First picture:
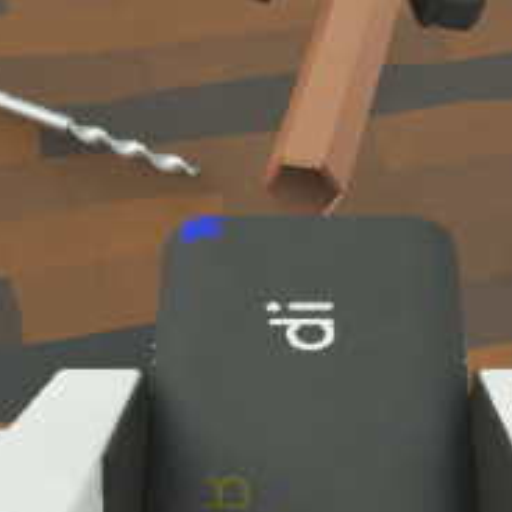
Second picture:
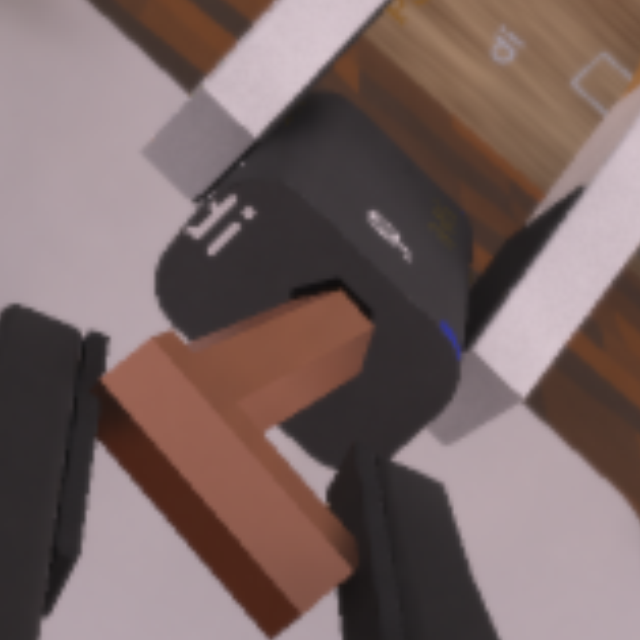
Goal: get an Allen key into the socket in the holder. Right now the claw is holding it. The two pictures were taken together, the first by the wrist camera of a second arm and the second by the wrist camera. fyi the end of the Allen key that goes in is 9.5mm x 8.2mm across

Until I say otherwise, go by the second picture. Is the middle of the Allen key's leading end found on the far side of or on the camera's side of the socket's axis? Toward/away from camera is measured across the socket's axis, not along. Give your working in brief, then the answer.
The second picture: tip at [328, 335], socket at [326, 322]
The first picture: tip at [302, 191], socket at [300, 268]
Let g be the gap along the axis, d the offset away from the second picture's camera, and s the offset to the right in the second picture
s ≈ 0.6 mm
In the second picture it looks 1.1 mm out along the axis: 0.28 g + 0.96 d - 0.01 s = 1.1
In the first picture it looks 8.6 mm out along the axis: 0.7 g - 0.65 d + 0.3 s = 8.6
Solving: g = 10.3 mm, d = -1.9 mm
Answer: Camera's side

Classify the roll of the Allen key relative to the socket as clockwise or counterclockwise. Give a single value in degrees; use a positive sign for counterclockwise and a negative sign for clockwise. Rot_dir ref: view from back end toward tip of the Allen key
-2

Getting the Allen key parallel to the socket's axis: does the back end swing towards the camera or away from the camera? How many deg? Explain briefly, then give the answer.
Tip at [328, 335]
50 mm back along its center line: [158, 422]
If it were straight, that would be at [260, 523]
The difference has a component of 54.4 px towards the camera
At about 13.01 px/mm, that's 54.4 / 13.01 = 4.2 mm
Its back end leans asin(4.2 / 50) = 5° that way, so its tip points away from the camera
Answer: 5° away

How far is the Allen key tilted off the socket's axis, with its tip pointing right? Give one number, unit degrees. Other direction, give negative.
11
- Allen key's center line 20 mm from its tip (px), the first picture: [337, 81]
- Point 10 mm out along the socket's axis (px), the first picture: [300, 206]
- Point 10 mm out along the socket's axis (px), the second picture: [316, 349]
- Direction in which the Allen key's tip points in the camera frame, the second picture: [0.30, -0.11, 0.95]
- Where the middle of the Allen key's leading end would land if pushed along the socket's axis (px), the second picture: [338, 308]
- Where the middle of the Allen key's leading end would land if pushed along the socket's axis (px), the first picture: [302, 255]
